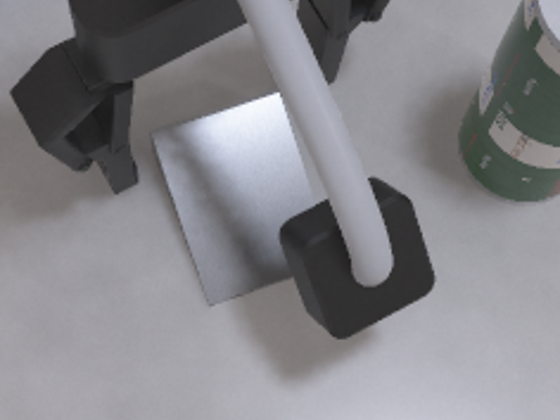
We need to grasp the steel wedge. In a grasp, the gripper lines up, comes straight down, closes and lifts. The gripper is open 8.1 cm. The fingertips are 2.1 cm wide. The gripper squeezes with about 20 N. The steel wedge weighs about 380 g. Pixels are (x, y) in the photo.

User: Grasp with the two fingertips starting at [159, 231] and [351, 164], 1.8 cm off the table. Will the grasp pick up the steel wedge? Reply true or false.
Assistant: false
